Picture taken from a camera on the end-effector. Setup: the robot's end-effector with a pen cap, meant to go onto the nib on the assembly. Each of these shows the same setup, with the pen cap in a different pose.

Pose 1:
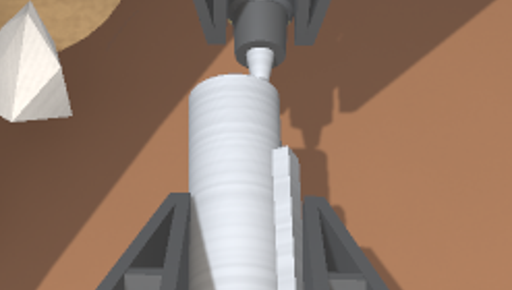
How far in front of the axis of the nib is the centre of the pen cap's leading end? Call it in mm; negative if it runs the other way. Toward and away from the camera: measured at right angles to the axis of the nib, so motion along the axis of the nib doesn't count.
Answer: -2

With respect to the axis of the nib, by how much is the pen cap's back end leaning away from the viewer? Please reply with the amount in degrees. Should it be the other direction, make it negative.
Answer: 0

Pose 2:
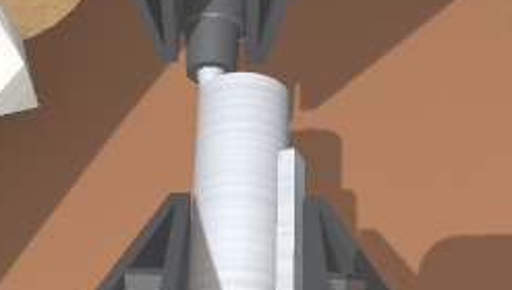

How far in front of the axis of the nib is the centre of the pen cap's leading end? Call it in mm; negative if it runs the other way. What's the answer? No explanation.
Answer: 4

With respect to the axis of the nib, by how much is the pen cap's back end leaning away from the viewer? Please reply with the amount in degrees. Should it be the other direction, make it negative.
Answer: -2

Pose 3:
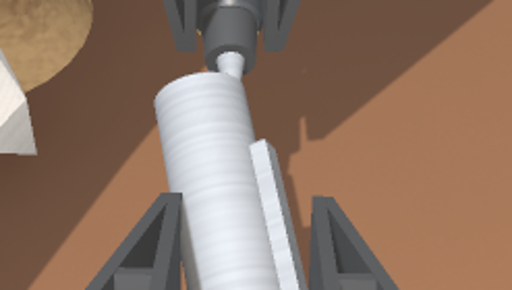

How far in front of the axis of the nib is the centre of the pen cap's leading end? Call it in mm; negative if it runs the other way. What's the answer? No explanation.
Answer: 0

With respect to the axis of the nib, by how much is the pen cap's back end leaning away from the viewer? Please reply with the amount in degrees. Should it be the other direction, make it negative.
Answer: 10

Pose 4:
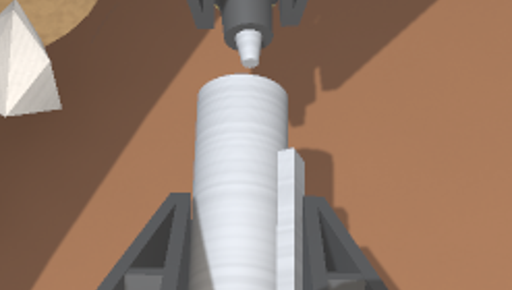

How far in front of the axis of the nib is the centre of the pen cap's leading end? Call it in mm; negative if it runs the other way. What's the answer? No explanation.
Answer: 3

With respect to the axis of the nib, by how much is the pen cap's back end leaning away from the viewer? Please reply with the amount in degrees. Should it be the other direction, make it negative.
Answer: 0

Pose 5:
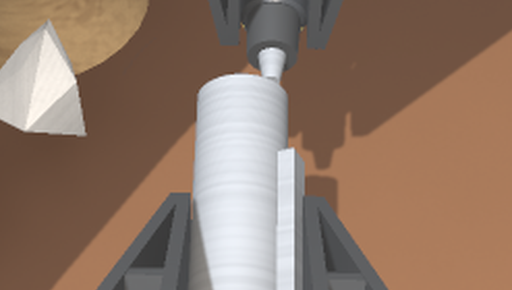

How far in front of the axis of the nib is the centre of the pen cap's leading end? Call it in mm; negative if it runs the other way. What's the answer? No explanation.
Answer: 0

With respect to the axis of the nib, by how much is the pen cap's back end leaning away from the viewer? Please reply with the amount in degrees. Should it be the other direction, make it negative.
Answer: 5
